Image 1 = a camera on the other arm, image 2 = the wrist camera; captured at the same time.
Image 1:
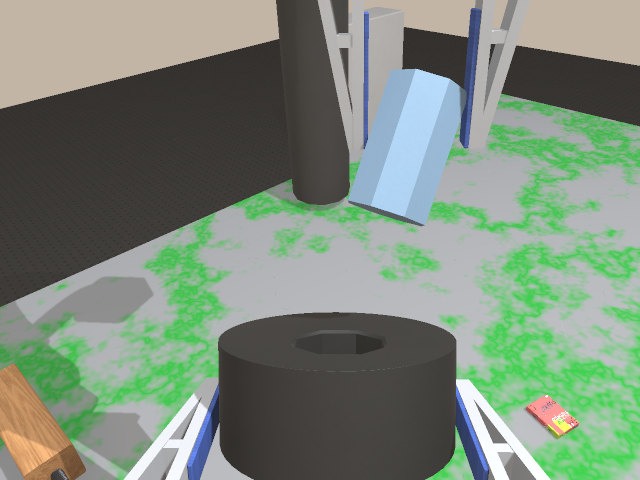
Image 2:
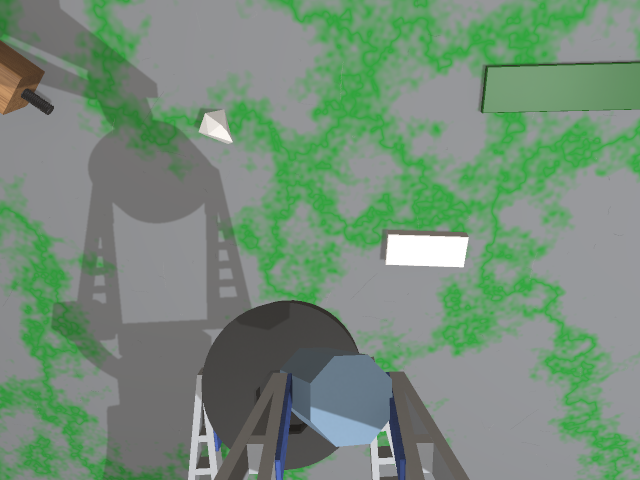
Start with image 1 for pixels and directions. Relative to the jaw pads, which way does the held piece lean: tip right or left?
left
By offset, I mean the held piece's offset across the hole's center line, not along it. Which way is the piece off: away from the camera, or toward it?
away
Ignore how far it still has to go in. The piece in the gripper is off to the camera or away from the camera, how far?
Away from the camera, 13.1 mm.
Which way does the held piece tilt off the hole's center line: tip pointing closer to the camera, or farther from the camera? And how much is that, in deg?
3.6 degrees closer
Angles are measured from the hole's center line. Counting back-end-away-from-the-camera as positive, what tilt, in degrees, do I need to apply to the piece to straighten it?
-3.6 degrees
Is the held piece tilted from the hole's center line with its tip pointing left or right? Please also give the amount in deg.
18.1 degrees left
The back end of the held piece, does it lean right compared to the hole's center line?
yes
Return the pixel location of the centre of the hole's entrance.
[339, 341]
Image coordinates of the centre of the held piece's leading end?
[385, 213]
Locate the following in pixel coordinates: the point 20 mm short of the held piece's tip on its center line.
[408, 144]
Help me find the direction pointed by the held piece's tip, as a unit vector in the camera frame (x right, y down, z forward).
[-0.31, 0.95, 0.02]
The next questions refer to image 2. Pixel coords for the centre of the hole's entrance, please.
[285, 401]
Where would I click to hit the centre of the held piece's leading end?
[313, 382]
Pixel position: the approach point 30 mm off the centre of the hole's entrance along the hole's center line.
[276, 423]
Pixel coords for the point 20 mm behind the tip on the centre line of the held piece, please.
[332, 390]
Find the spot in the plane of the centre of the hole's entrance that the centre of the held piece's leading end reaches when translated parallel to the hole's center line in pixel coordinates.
[317, 366]
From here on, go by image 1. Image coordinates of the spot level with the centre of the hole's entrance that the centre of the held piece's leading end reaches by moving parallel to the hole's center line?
[384, 329]
